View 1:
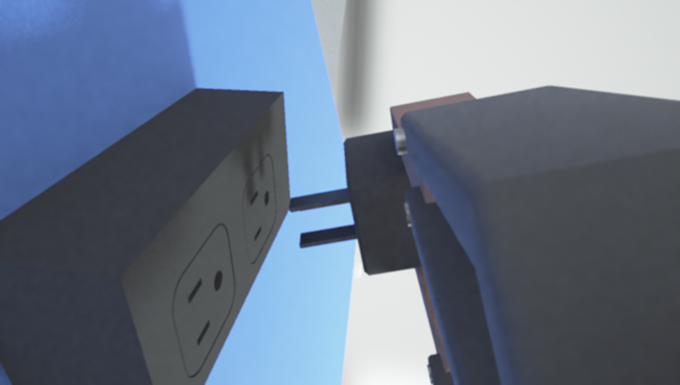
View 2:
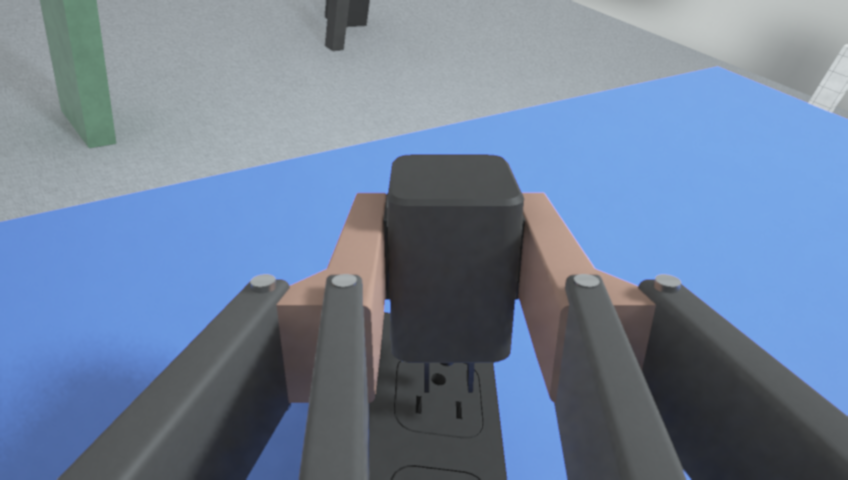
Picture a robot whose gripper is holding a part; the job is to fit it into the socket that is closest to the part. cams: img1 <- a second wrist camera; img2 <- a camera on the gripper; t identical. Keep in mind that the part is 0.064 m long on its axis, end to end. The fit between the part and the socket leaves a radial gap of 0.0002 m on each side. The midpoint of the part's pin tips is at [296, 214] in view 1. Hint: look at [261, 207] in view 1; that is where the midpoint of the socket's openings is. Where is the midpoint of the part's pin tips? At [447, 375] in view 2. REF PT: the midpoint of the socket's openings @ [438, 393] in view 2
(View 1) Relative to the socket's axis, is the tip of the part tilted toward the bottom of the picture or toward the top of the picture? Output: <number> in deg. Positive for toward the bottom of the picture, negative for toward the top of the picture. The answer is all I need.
14

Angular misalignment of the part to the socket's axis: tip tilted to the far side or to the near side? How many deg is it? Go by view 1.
Near side, 3 deg

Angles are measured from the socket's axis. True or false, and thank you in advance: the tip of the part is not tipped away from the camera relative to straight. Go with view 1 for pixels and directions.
True

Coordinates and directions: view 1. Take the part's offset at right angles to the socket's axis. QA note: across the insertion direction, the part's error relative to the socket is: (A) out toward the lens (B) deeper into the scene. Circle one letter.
A

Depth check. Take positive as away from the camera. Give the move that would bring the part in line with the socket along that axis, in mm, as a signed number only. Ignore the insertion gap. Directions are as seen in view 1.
+1.6

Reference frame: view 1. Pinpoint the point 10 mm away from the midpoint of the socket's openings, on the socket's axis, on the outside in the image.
[292, 209]

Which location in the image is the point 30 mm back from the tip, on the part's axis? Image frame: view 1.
[393, 197]

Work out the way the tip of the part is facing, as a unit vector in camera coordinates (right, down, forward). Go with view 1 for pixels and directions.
[-0.98, 0.17, 0.08]

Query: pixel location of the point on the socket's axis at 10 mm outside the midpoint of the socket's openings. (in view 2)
[445, 373]

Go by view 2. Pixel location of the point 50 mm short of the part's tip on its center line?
[451, 224]

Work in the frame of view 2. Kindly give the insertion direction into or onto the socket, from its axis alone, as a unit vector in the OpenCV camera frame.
[-0.18, 0.80, 0.58]

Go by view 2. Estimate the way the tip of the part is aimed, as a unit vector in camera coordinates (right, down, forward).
[0.00, 0.90, 0.44]

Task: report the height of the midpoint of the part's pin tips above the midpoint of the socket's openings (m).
0.0117 m

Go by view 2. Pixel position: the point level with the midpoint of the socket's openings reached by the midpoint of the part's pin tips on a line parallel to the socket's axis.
[439, 399]

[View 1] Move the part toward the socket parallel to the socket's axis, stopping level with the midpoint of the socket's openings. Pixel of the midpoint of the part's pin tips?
[259, 211]

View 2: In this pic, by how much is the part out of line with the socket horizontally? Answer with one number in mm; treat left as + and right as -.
-0.7 mm

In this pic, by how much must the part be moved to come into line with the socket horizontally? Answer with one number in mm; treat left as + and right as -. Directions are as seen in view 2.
+0.7 mm
